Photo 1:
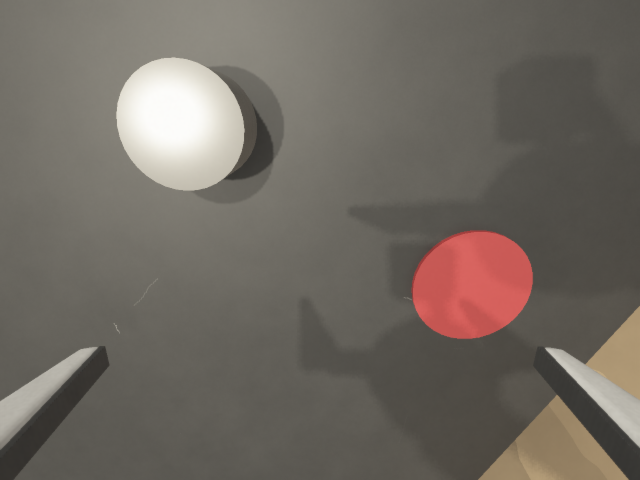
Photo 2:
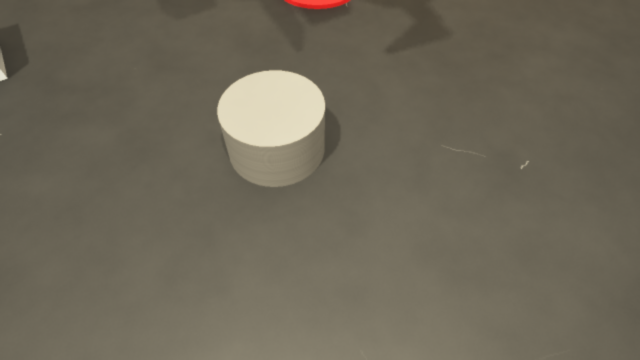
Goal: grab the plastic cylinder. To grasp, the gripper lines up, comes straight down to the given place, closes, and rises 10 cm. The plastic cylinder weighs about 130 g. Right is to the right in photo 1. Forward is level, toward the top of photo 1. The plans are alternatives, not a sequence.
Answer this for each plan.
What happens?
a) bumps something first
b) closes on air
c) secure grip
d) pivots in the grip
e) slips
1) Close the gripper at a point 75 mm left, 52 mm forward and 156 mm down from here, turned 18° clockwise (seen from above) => c
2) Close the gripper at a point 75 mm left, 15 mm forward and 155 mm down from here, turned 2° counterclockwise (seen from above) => e
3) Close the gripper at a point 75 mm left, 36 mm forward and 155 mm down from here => c
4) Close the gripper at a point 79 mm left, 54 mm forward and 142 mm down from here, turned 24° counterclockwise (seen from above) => c
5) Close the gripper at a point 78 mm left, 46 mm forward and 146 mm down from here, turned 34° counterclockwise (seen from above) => c
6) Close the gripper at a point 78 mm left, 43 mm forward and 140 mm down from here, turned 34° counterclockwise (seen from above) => c
